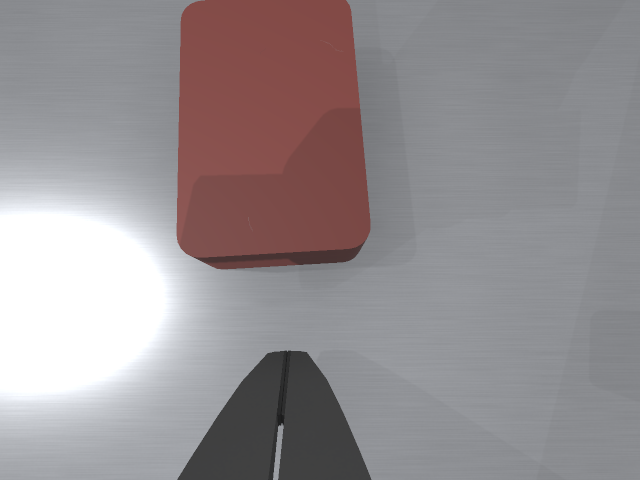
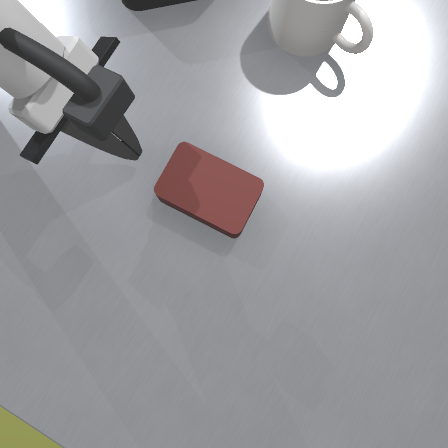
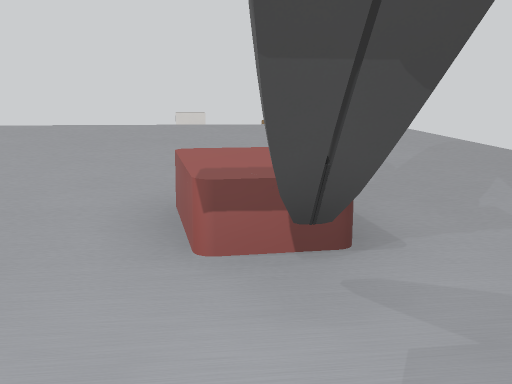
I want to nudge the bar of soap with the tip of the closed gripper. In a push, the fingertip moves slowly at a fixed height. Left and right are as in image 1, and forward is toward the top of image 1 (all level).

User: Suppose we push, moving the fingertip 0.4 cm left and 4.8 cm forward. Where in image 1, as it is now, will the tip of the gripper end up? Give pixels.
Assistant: (278, 206)

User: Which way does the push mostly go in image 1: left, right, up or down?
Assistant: up

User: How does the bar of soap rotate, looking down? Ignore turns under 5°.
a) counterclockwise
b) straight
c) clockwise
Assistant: b

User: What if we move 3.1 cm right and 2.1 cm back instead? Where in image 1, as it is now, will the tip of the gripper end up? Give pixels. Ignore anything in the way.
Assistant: (391, 429)
